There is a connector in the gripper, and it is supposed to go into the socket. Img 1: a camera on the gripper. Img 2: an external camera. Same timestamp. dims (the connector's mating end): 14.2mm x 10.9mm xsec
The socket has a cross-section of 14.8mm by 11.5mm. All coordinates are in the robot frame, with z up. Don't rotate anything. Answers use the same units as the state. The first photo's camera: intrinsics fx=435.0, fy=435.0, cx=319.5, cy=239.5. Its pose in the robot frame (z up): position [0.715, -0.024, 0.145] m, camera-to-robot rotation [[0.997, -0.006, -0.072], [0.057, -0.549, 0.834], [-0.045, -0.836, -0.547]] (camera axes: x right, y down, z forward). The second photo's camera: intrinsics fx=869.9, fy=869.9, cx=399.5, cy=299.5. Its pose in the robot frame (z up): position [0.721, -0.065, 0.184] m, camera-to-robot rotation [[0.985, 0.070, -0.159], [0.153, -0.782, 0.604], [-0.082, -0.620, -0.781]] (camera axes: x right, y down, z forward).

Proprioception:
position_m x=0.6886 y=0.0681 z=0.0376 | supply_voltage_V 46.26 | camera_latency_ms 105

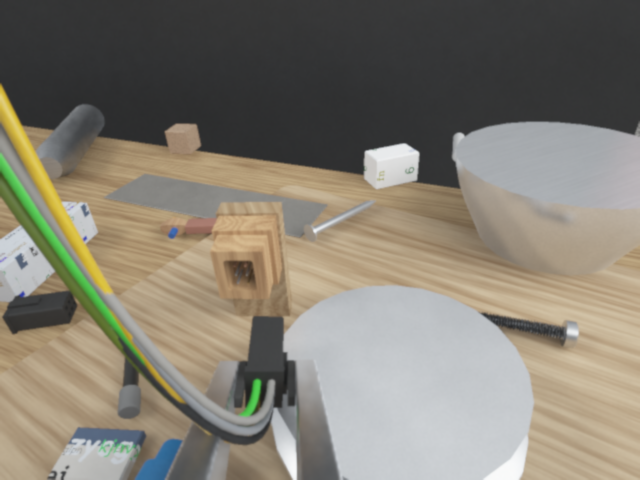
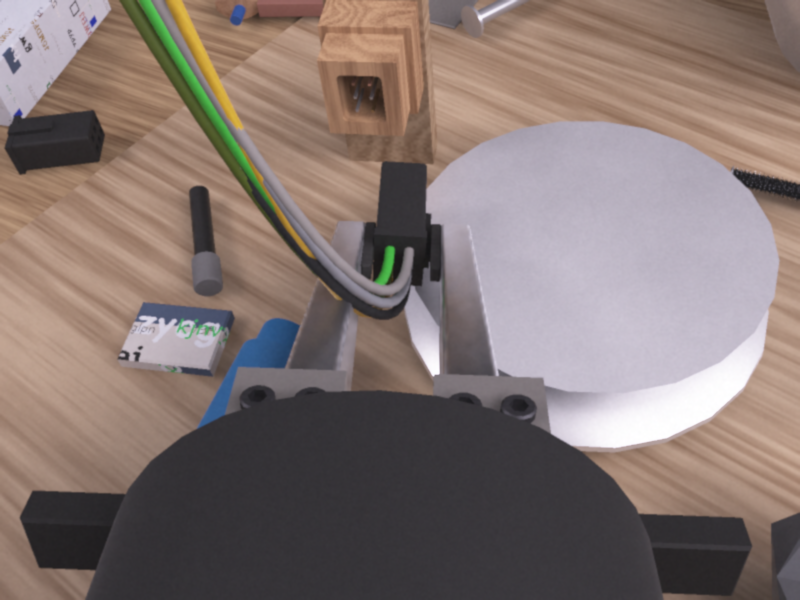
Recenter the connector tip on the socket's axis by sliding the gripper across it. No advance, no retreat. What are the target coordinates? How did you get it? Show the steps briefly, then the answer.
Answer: Now at x=0.6886 y=0.0681 z=0.0376
Move by x=-0.0136 y=0.0000 z=0.0069
x: 0.6886 - 0.0136 = 0.6750
y: 0.0681 + 0.0000 = 0.0681
z: 0.0376 + 0.0069 = 0.0445
Answer: x=0.6750 y=0.0681 z=0.0445

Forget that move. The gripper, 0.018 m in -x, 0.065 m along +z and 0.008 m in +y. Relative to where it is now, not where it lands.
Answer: x=-0.0180 y=0.0080 z=0.0650

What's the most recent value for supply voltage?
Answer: 46.26 V
